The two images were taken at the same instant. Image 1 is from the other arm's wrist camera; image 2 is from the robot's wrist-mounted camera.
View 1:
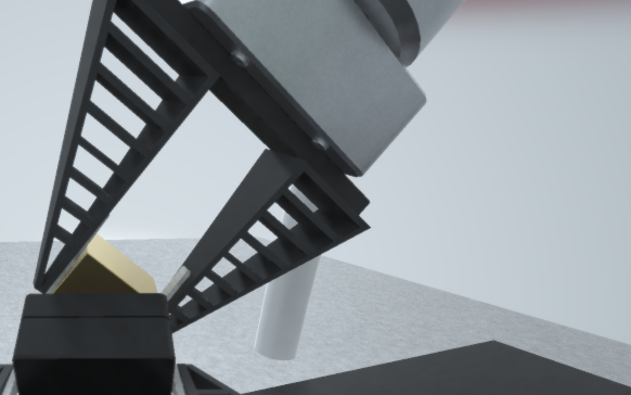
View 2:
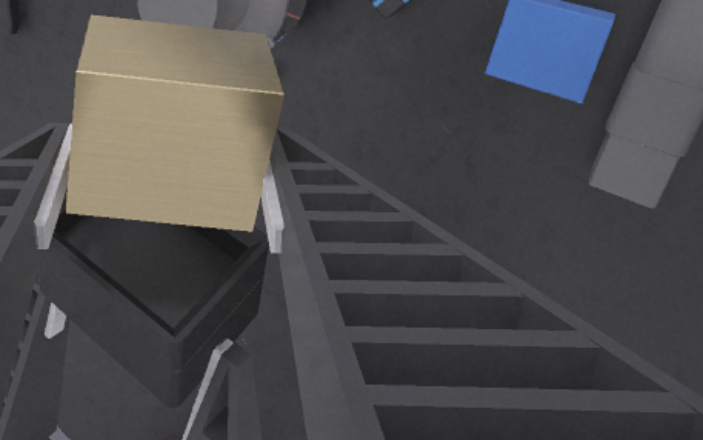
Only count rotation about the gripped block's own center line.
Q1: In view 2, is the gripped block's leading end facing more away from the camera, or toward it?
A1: Away
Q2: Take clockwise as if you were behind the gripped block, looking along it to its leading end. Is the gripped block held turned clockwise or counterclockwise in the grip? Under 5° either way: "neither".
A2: neither
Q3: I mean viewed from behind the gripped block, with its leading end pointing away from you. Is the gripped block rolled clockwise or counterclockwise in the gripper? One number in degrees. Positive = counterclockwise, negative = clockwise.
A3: 2
